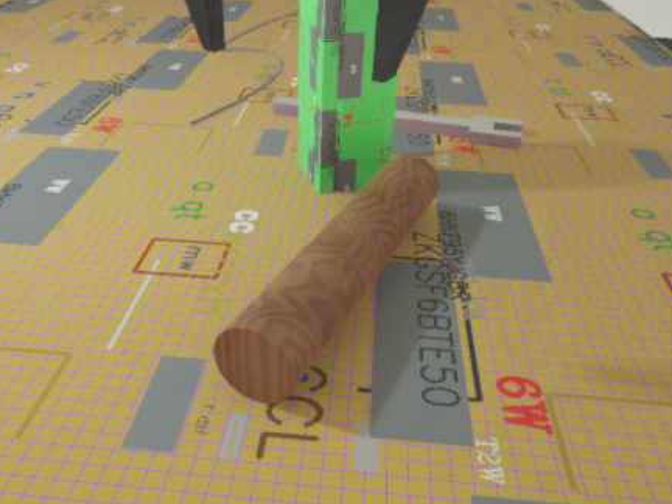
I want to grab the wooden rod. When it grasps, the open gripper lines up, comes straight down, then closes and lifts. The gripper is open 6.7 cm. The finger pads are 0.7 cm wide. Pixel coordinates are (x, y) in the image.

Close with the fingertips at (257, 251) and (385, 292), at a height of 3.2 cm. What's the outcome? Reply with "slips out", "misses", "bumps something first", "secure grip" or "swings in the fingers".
slips out
